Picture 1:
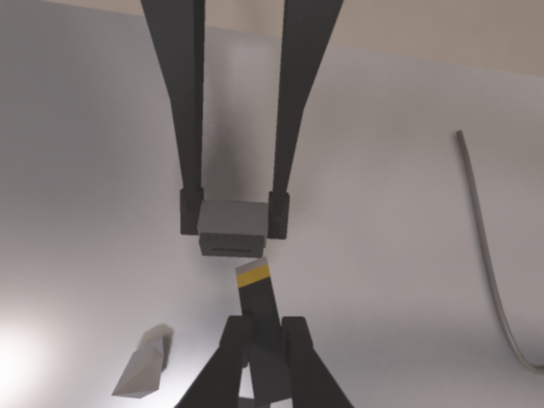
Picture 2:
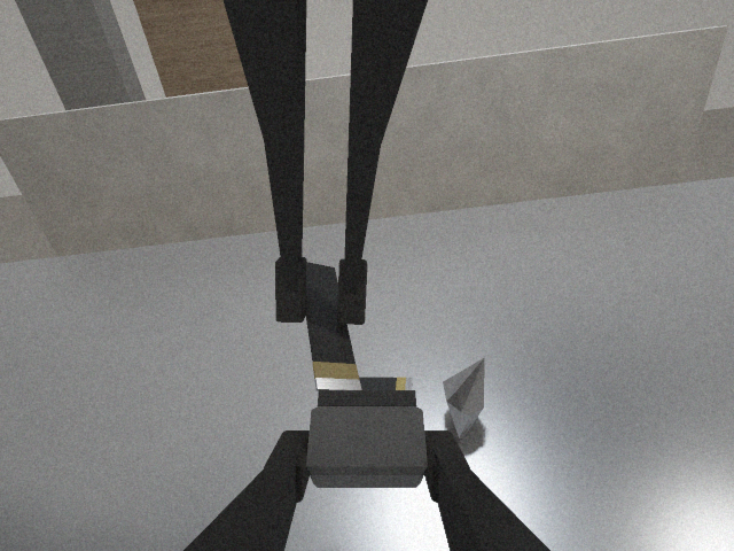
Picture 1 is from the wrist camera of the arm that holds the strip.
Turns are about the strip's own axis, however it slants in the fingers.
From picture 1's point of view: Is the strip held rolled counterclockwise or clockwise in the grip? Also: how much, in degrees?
26° counterclockwise
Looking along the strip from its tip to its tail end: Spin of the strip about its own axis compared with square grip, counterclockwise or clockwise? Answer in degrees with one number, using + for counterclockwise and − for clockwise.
-26
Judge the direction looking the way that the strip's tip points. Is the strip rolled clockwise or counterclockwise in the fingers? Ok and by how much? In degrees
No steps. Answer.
26° counterclockwise
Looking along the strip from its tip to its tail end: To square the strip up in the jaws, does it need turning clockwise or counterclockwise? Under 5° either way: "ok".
Counterclockwise
